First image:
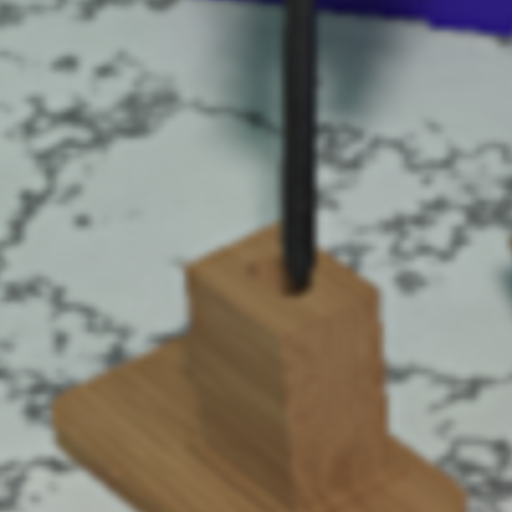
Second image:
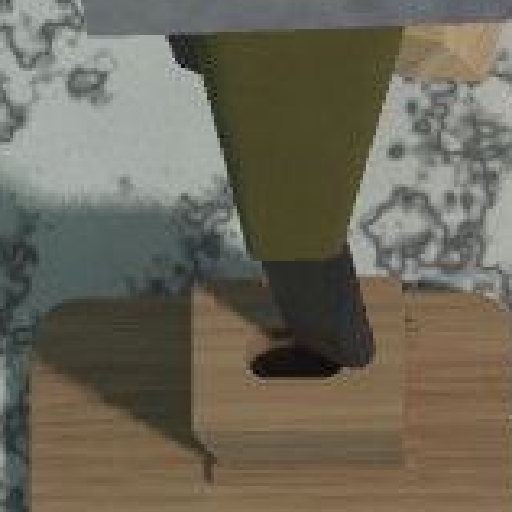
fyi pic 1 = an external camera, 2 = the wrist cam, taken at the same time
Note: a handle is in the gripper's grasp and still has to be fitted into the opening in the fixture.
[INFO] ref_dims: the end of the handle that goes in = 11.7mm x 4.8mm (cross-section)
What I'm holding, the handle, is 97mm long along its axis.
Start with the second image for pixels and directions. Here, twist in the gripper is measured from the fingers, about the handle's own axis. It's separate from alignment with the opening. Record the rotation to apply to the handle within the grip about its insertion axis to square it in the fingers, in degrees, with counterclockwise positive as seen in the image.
+32°

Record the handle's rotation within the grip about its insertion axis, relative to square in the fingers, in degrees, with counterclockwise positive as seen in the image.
-32°

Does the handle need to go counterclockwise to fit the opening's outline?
Yes

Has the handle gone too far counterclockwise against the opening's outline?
No

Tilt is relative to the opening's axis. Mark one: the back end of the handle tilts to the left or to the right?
left

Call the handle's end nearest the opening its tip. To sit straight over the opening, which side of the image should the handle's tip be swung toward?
Left

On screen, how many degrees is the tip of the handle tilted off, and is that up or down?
8°, down
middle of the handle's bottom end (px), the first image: [298, 276]
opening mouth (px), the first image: [280, 276]
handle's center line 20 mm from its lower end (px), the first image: [299, 163]
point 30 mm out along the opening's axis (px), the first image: [266, 118]
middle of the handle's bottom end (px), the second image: [335, 349]
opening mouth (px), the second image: [296, 353]
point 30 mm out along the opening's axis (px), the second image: [274, 298]
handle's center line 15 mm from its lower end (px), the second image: [321, 306]
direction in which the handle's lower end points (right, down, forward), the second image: [0.13, 0.16, 0.98]
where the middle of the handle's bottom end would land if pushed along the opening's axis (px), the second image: [336, 354]
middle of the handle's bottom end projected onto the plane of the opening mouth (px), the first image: [299, 290]

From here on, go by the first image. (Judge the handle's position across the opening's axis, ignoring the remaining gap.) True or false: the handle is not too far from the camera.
True

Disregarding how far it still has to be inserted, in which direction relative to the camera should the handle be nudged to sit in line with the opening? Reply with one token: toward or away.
away

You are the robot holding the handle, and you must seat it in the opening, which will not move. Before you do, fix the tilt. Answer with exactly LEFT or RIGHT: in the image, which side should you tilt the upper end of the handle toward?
LEFT

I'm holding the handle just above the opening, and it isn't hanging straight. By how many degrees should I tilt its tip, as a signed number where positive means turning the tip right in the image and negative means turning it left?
5°
